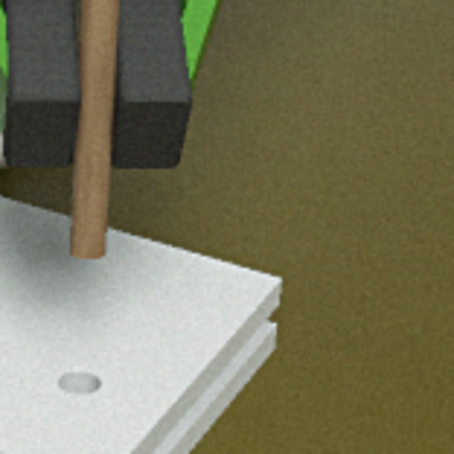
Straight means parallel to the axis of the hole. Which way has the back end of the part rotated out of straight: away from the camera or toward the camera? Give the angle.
Away from the camera, 10°

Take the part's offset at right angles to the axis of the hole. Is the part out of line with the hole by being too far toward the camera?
Yes
